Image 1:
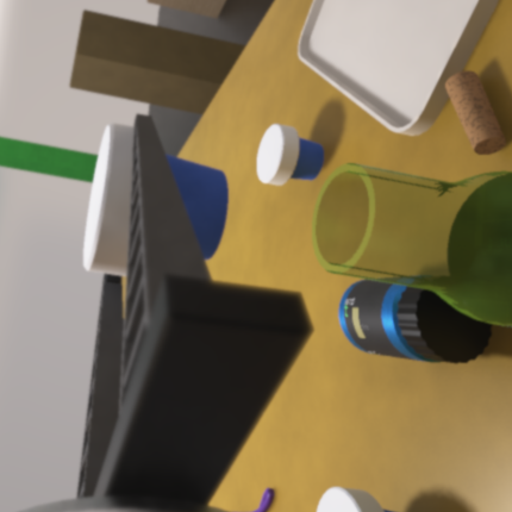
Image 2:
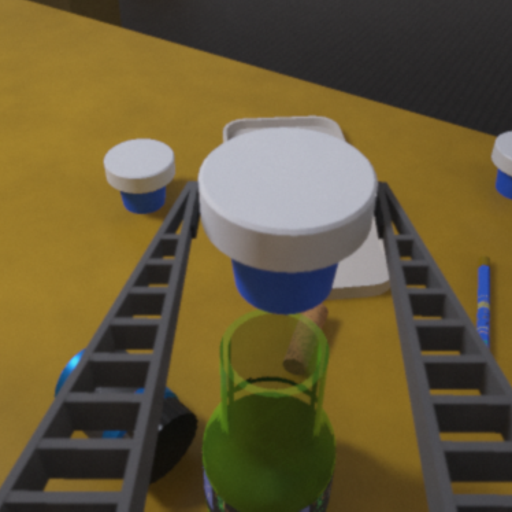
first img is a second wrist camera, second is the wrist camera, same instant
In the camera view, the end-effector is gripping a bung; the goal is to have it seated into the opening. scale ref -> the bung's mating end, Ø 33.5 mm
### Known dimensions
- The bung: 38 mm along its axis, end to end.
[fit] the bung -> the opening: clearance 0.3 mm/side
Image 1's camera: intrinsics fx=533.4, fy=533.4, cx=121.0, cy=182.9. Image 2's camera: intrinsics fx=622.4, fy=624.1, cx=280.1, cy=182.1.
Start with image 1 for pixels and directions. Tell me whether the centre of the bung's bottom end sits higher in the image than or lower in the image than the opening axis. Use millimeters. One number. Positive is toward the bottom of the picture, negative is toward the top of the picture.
7
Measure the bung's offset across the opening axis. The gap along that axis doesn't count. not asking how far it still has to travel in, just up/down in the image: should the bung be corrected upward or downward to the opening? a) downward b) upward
b
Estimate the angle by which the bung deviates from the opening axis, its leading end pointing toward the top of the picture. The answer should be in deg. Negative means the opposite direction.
1
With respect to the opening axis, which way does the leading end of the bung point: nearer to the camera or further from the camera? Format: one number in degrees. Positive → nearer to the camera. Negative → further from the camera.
0
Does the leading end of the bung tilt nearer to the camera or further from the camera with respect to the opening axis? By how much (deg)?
0°
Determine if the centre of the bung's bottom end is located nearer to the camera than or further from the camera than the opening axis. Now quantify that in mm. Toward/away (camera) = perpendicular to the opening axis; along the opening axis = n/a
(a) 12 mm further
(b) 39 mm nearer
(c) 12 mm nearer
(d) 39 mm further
c
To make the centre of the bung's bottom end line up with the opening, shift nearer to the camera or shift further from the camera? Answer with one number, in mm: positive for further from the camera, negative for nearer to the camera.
12
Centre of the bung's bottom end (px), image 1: [212, 214]
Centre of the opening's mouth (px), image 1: [340, 217]
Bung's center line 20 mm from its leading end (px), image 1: [152, 204]
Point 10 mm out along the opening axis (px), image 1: [314, 213]
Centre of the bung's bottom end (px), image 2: [284, 277]
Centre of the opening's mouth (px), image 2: [274, 349]
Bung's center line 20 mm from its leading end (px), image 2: [286, 225]
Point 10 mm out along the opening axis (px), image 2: [275, 330]
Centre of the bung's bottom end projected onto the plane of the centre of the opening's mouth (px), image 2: [278, 380]
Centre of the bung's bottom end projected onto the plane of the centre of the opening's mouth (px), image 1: [355, 240]
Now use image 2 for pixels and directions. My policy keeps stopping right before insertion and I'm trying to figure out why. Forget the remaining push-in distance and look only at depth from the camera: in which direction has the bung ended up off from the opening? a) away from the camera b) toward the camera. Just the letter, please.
b
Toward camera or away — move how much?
13 mm away from the camera.
